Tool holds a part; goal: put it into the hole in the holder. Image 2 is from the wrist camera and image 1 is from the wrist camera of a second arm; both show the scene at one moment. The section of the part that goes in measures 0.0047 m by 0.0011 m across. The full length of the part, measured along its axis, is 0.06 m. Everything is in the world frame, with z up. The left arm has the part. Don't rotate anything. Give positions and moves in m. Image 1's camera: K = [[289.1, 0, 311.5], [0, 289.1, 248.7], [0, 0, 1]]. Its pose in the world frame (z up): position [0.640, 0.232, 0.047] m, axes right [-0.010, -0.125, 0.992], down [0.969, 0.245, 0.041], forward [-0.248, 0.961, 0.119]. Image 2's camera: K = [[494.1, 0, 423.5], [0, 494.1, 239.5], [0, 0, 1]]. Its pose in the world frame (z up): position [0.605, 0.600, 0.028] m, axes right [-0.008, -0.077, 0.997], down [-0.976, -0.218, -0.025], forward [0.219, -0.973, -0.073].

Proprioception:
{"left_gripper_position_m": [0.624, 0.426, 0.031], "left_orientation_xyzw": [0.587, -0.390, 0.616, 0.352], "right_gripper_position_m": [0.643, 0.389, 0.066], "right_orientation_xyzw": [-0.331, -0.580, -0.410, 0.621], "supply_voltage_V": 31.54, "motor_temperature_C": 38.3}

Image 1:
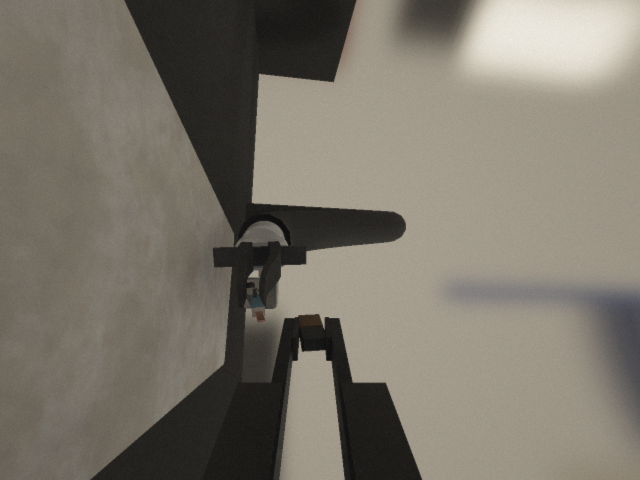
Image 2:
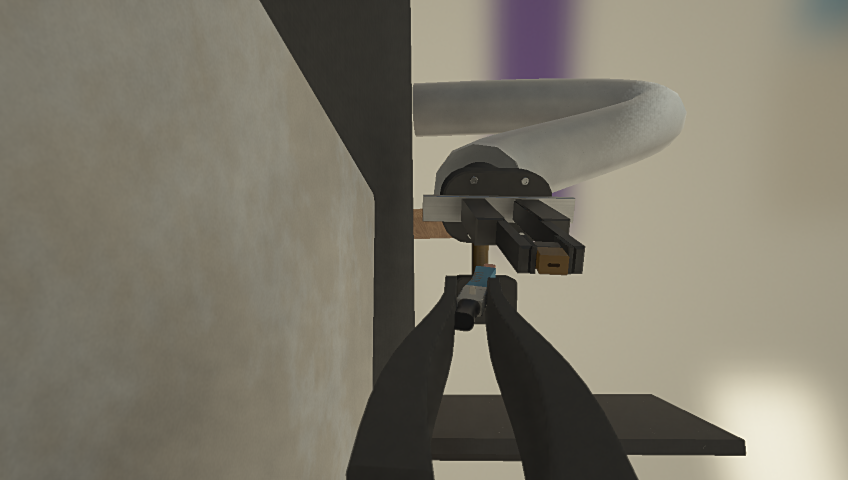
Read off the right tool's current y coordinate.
0.389
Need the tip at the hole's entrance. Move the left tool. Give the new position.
[0.624, 0.423, 0.057]
